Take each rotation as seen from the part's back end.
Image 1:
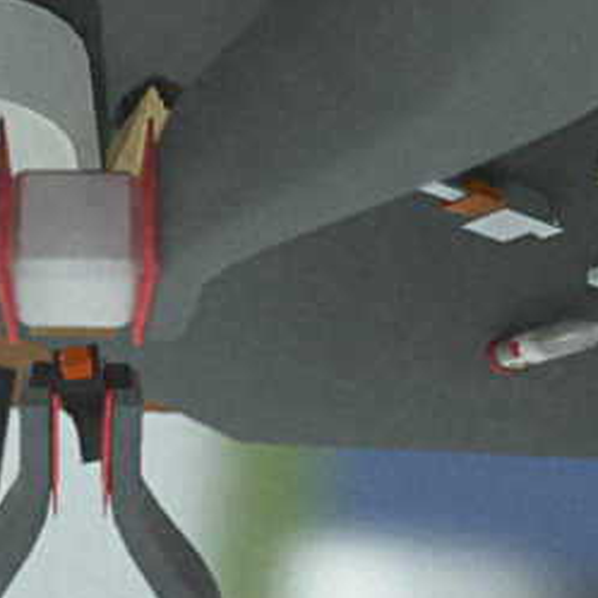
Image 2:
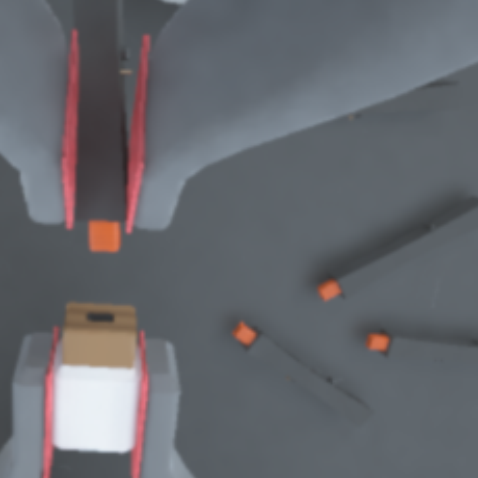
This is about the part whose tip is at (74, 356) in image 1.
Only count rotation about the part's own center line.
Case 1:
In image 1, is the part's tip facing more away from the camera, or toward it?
toward
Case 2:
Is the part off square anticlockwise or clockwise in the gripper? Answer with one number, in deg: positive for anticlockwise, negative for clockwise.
-8
